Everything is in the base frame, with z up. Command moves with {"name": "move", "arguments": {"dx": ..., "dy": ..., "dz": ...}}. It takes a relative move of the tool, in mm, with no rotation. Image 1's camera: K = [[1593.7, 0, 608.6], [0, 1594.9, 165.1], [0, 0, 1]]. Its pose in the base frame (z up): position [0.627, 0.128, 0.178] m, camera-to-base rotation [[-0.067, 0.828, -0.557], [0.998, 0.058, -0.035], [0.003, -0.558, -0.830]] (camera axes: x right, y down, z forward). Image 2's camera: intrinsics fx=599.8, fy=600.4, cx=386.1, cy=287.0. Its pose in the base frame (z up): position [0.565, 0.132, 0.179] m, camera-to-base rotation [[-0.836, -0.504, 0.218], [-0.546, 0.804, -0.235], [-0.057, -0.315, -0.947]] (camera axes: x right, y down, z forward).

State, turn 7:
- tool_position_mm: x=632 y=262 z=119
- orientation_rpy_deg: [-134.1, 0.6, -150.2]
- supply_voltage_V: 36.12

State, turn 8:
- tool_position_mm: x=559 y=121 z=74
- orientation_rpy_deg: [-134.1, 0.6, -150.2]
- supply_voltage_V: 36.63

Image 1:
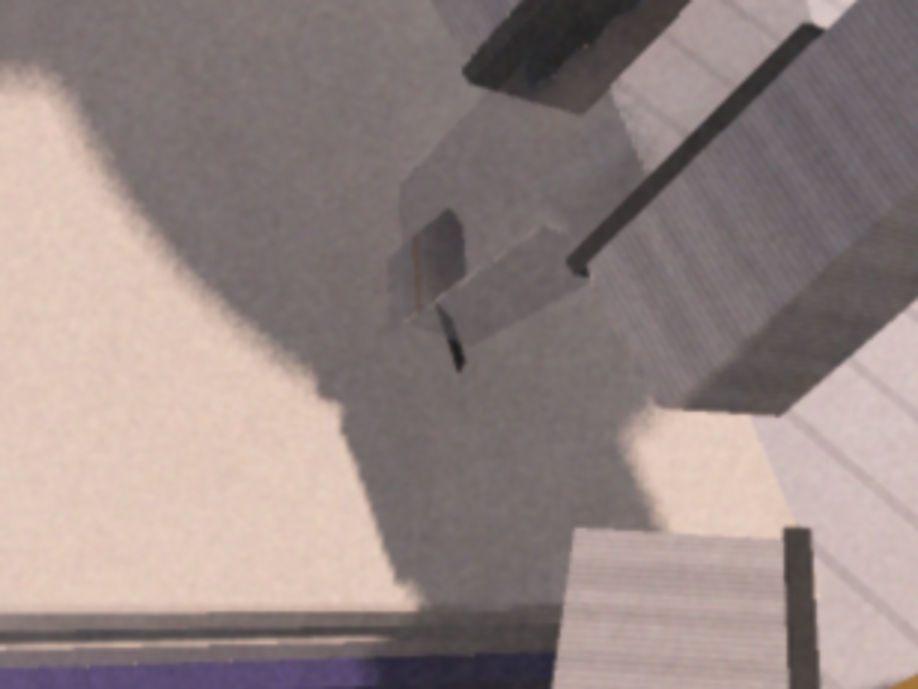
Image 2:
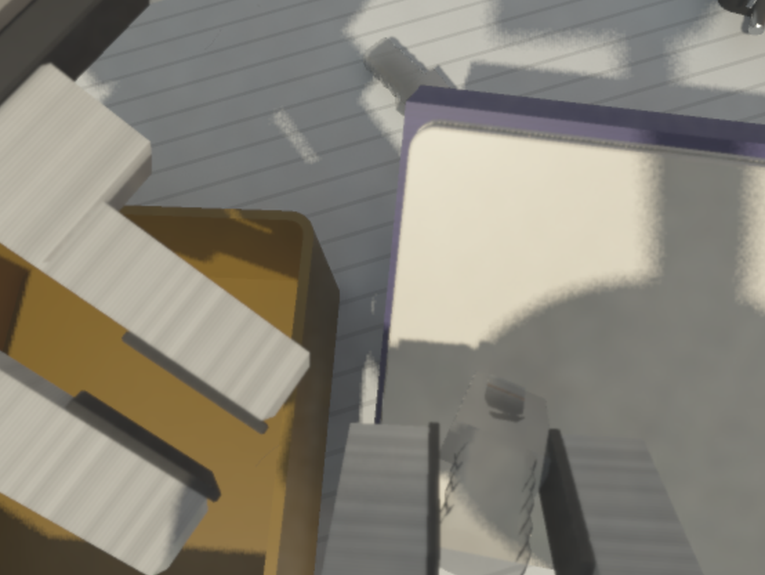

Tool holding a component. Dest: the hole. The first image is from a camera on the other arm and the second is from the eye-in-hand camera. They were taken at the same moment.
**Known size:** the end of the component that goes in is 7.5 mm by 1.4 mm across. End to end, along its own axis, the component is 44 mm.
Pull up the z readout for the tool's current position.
74

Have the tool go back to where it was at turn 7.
{"name": "move", "arguments": {"dx": 73, "dy": 141, "dz": 45}}

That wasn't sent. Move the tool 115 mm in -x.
{"name": "move", "arguments": {"dx": -115, "dy": 0, "dz": 0}}
